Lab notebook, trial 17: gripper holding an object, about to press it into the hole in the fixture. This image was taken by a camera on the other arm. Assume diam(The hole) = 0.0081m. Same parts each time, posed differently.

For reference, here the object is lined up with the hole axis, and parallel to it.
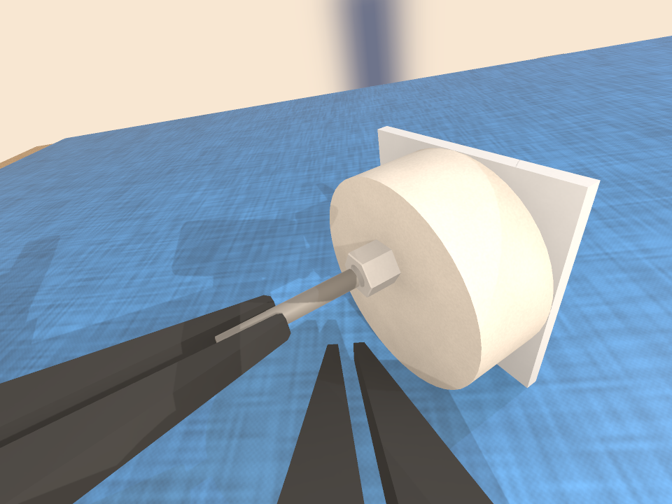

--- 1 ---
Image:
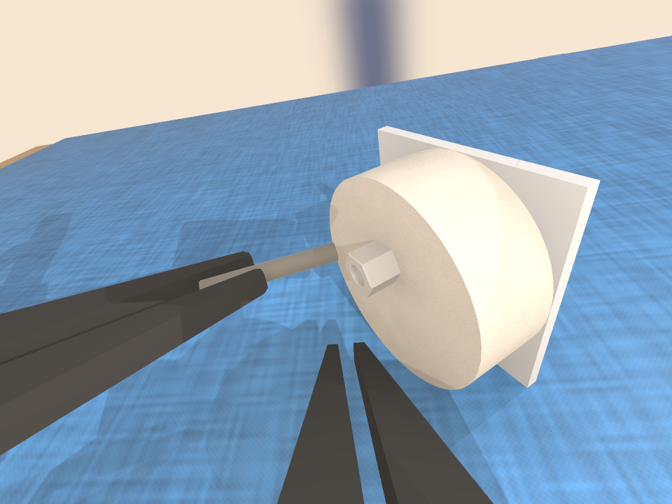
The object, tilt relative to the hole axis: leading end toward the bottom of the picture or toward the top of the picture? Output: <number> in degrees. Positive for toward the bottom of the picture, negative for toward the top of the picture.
10

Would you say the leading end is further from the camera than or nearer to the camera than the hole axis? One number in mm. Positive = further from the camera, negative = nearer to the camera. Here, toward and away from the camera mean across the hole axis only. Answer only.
5.8

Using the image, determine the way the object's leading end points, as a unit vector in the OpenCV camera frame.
[0.95, -0.28, 0.14]

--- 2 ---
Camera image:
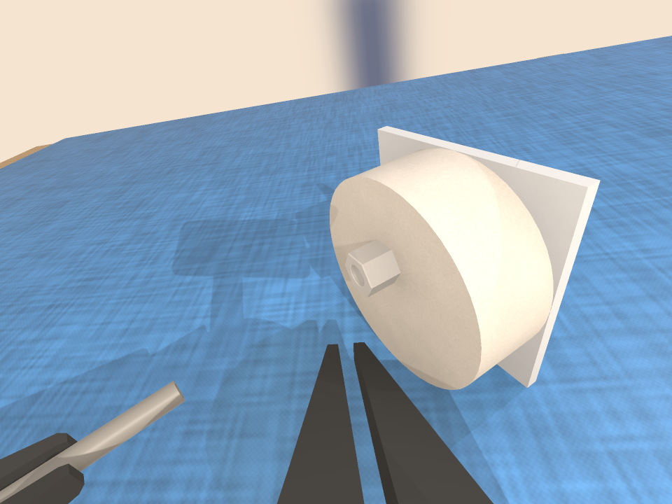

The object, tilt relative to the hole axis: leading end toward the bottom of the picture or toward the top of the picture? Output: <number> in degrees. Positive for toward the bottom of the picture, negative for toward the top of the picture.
-5

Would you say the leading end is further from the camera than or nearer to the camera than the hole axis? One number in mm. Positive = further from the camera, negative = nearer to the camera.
5.8

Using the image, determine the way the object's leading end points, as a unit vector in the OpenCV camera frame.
[0.77, -0.46, 0.44]

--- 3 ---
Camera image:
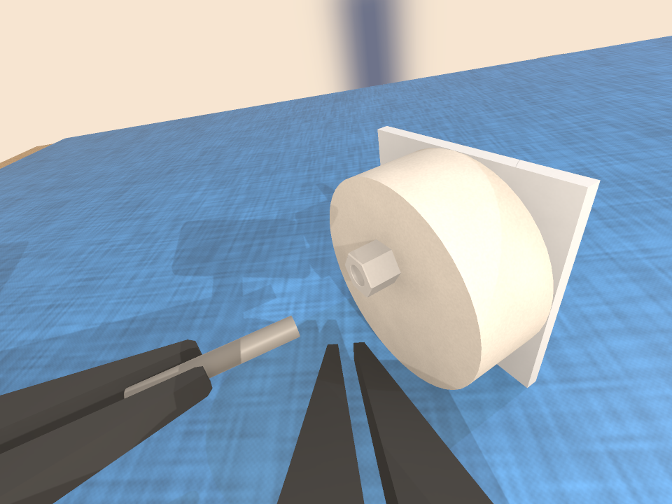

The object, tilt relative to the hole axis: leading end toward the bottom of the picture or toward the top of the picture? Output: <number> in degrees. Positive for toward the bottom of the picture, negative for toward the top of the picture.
4

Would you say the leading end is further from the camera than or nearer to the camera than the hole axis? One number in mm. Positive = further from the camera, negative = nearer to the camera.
-5.2

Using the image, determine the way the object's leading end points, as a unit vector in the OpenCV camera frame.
[0.90, -0.37, 0.24]

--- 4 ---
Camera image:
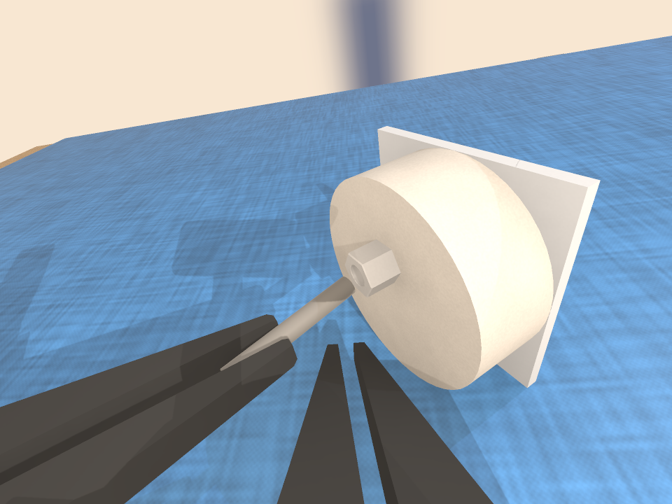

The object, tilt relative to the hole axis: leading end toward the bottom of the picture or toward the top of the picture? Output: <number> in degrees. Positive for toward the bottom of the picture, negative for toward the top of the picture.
-9

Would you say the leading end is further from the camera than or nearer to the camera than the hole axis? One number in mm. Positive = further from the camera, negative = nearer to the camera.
1.1

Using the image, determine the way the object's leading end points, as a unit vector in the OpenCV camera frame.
[0.74, -0.52, 0.42]

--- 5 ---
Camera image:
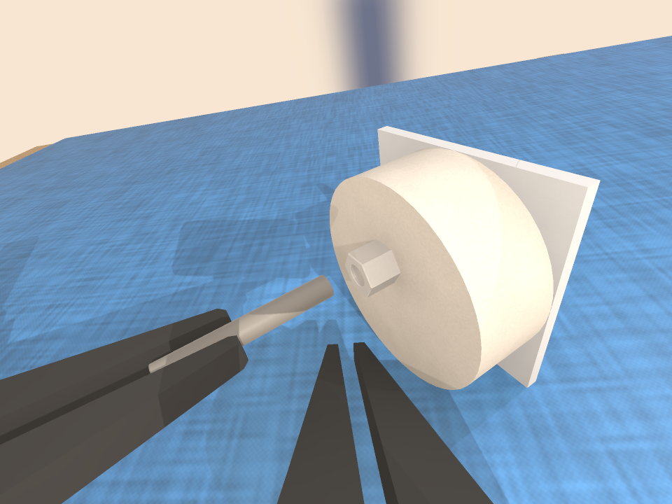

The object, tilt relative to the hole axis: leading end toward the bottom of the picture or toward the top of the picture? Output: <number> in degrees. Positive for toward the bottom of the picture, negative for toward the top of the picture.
-1

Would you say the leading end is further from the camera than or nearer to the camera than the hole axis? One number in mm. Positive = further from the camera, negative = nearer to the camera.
-15.4

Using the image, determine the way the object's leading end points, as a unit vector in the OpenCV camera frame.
[0.82, -0.41, 0.39]

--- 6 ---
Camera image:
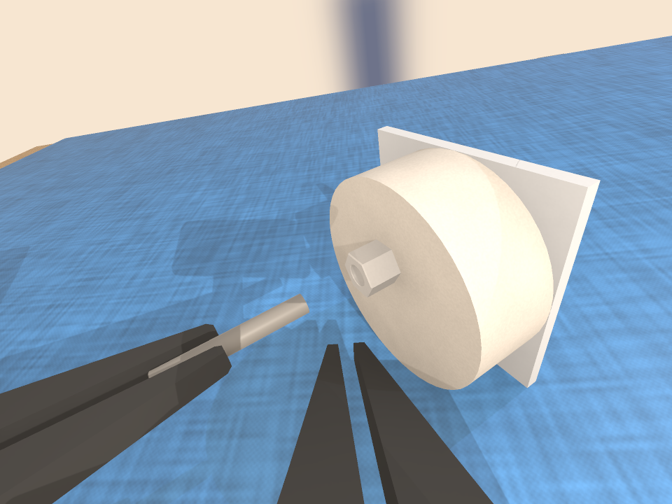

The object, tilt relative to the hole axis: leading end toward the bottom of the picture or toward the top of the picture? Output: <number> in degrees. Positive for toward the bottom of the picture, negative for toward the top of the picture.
0

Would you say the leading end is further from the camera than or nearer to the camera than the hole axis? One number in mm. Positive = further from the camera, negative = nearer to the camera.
-0.1

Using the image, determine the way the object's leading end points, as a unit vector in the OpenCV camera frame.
[0.85, -0.42, 0.32]

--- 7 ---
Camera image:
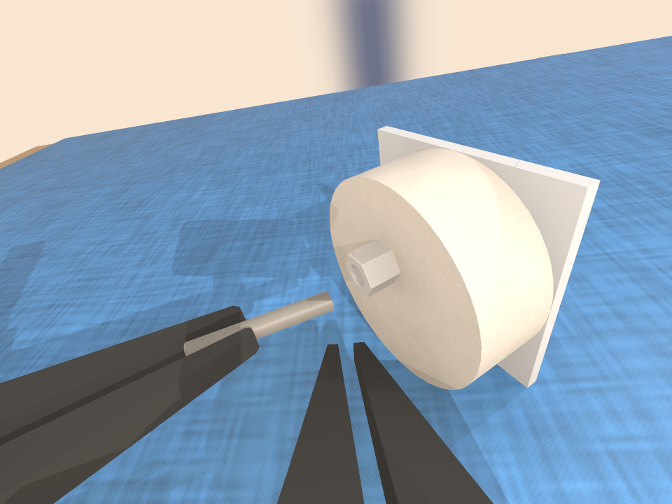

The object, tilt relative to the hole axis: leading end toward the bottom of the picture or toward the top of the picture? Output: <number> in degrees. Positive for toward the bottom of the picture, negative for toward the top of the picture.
7

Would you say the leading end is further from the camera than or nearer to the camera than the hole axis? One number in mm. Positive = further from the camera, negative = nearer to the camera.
2.3

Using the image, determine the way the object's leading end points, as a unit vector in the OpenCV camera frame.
[0.93, -0.32, 0.19]
